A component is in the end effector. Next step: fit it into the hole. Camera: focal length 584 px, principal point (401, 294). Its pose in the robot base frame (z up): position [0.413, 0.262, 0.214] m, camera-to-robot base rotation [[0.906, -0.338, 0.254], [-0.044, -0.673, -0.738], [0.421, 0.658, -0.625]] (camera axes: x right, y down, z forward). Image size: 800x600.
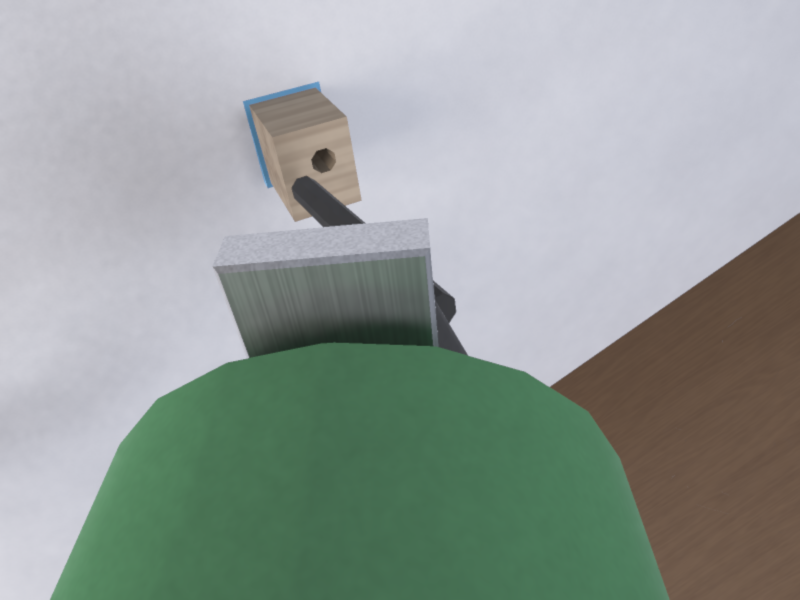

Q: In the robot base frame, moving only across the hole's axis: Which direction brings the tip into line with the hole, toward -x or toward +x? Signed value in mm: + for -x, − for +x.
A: -11.6
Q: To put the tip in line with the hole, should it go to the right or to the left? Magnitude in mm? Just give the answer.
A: 11.5 mm right
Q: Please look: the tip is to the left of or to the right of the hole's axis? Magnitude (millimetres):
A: 11.5 mm left
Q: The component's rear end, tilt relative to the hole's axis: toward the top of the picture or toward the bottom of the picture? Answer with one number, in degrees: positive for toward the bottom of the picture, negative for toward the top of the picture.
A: -7
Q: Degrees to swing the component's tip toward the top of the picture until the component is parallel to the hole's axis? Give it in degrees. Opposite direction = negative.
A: +7
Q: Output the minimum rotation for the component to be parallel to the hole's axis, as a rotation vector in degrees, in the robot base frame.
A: [7, -3, 1]
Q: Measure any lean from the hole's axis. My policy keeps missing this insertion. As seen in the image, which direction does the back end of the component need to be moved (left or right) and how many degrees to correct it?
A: Left, 2 degrees
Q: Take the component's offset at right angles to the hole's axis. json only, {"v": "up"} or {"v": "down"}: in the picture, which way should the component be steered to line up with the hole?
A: {"v": "up"}
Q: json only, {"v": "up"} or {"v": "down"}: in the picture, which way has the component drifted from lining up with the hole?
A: {"v": "down"}
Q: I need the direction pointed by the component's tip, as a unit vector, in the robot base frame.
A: [-0.05, -0.28, -0.96]
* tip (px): (304, 188)
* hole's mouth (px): (323, 160)
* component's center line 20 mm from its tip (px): (325, 208)
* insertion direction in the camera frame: [-0.41, -0.54, 0.74]
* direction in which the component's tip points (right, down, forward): [-0.44, -0.43, 0.79]
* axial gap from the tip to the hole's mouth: 15.2 mm
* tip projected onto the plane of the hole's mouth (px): (291, 170)
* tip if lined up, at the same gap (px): (338, 178)
